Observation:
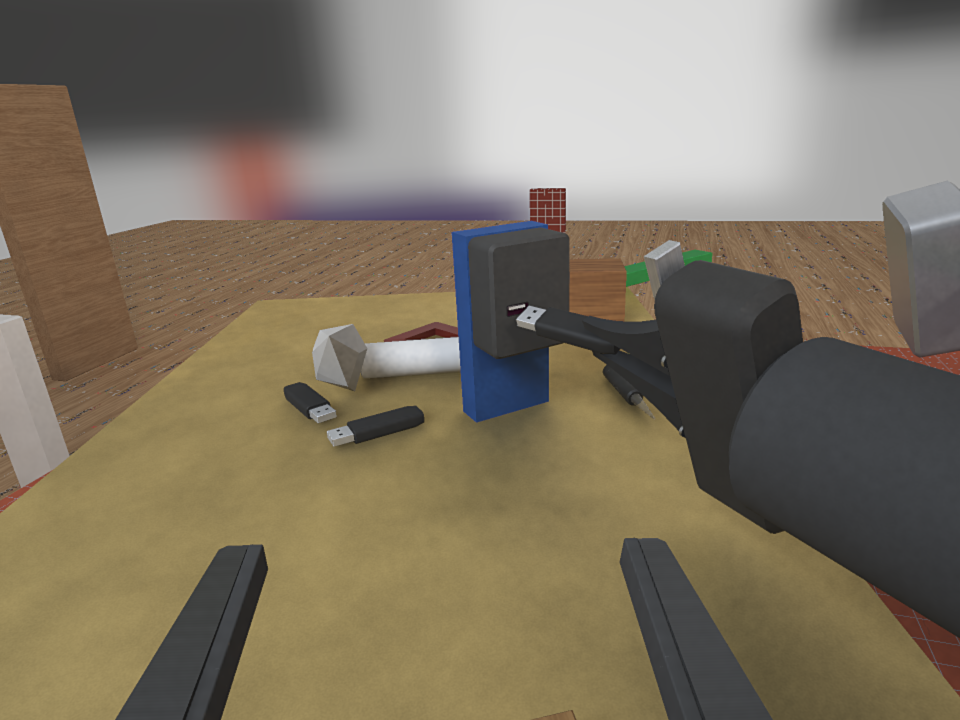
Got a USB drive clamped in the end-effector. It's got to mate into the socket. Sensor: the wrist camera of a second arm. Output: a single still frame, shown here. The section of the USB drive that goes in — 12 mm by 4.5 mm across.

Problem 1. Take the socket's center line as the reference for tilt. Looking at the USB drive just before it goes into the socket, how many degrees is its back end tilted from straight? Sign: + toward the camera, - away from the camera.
-21°
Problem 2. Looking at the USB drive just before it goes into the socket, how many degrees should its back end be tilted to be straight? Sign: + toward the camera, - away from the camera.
+21°
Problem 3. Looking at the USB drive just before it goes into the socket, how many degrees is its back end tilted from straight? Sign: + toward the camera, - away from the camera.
-21°
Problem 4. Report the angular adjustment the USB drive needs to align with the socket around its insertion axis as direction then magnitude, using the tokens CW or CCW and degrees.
CW 20
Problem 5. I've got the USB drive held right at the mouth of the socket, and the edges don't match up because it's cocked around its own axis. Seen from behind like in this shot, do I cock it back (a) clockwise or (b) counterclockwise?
a
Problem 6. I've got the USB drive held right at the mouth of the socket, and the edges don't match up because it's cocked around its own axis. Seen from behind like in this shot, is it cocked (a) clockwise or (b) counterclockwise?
b
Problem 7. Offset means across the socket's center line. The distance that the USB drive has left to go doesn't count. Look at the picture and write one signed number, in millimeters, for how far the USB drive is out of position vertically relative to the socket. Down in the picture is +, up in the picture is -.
+1.8 mm
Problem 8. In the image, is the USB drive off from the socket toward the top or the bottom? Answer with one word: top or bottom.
bottom
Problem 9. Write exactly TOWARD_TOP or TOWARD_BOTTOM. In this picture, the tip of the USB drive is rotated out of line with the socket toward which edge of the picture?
TOWARD_BOTTOM
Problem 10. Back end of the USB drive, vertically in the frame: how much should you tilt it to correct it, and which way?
9°, down
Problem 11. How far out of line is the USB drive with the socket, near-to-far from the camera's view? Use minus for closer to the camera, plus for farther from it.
-2.8 mm
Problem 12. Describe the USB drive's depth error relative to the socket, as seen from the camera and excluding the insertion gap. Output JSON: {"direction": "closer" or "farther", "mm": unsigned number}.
{"direction": "closer", "mm": 2.8}
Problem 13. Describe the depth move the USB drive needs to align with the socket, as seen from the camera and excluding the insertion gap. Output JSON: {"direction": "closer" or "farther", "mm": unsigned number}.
{"direction": "farther", "mm": 2.8}
